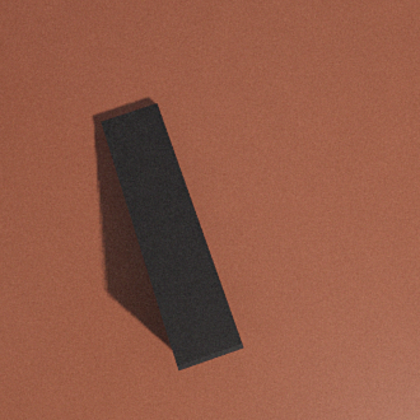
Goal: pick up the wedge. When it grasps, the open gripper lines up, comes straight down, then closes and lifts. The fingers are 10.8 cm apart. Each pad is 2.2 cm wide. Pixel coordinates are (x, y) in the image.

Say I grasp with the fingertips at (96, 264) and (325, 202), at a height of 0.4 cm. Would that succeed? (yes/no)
yes
